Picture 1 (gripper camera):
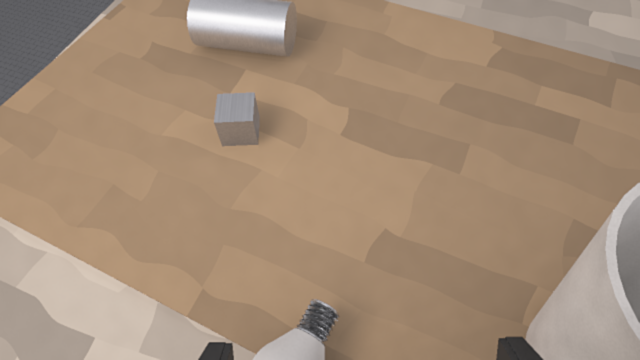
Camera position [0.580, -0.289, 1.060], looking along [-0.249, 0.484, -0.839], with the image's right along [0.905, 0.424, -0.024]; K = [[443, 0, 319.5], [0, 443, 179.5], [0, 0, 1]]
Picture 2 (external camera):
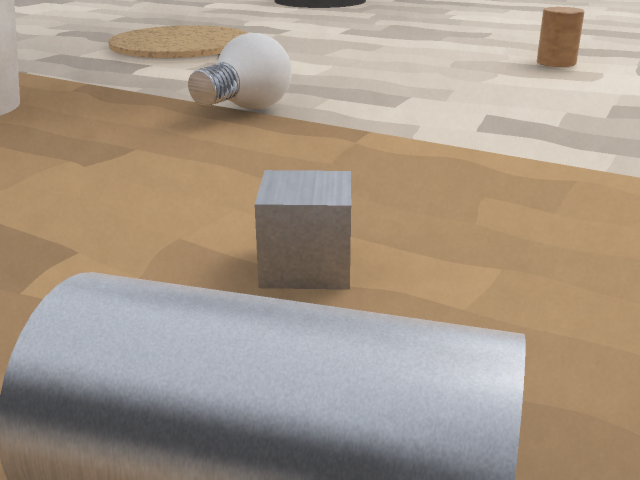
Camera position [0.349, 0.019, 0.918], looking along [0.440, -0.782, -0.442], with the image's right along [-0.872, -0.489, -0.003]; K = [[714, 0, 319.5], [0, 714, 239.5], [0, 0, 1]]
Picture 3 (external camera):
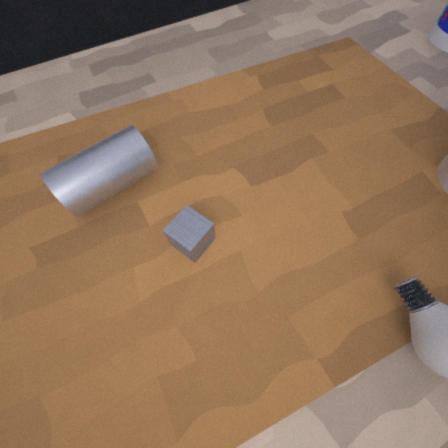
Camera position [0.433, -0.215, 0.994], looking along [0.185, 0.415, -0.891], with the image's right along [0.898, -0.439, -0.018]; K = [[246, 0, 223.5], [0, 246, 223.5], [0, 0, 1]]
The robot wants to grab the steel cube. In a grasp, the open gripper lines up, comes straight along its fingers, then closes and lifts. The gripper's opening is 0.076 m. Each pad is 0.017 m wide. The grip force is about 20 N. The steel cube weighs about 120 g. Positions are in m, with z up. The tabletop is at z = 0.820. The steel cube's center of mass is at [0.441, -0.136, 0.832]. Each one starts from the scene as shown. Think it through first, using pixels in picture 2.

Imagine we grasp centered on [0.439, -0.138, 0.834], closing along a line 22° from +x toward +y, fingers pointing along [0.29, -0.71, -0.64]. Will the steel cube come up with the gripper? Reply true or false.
Open fingertips: [185, 215] and [455, 228]
Their height above the table: 0.014 m
Way in: clear.
The fingers overlap it by 0.017 m from their tips.
Width at the pads: 0.025 m
Once gripped, the pads press on it head-on.
Weight: about 120 g
Center of mass: [306, 228]
The pads can hold that.
Answer: true

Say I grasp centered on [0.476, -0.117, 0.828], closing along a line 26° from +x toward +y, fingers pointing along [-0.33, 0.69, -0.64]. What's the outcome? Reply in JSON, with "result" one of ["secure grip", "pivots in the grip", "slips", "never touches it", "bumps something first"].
Open fingertips: [34, 240] and [300, 246]
Their height above the table: 0.008 m
Way in: a finger hits the steel cube at [329, 171].
Answer: {"result": "bumps something first"}
